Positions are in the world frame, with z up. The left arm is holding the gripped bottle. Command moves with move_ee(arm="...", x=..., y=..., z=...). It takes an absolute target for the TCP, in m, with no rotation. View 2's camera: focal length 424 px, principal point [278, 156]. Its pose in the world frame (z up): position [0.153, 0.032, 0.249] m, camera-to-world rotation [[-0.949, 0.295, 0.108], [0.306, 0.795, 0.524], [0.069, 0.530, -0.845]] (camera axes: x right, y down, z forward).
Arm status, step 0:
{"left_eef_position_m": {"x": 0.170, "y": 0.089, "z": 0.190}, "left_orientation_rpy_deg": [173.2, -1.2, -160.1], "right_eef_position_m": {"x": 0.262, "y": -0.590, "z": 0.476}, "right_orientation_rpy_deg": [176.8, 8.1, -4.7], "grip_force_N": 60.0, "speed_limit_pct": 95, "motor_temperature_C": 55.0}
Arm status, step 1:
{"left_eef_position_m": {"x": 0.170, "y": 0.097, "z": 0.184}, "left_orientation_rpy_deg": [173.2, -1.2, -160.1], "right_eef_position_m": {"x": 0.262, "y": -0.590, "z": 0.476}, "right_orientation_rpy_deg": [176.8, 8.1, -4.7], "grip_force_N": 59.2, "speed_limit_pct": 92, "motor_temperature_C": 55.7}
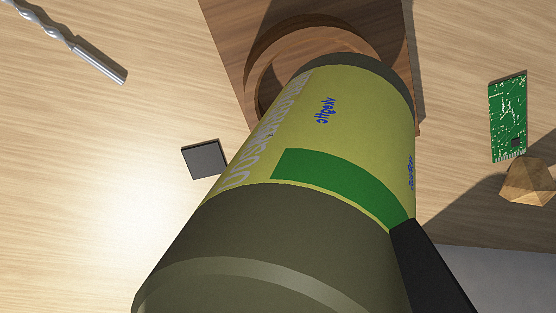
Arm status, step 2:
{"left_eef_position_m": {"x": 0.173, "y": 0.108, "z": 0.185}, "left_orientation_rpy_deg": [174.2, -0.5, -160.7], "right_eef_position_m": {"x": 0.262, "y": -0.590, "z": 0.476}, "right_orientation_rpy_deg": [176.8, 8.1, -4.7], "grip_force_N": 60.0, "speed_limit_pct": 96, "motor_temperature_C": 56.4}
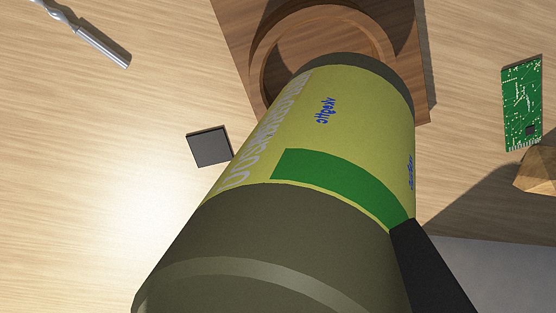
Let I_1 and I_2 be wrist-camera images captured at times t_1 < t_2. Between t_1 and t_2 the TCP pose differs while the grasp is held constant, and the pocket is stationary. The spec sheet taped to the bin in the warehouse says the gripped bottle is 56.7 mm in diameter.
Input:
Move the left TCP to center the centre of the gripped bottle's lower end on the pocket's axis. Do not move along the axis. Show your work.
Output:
Now at {"x": 0.173, "y": 0.108, "z": 0.185}
Move by {"x": 0.002, "y": 0.005, "z": 0.000}
x: 0.173 + 0.002 = 0.175
y: 0.108 + 0.005 = 0.113
z: 0.185 + 0.000 = 0.185
So: move_ee(arm="left", x=0.175, y=0.113, z=0.185)
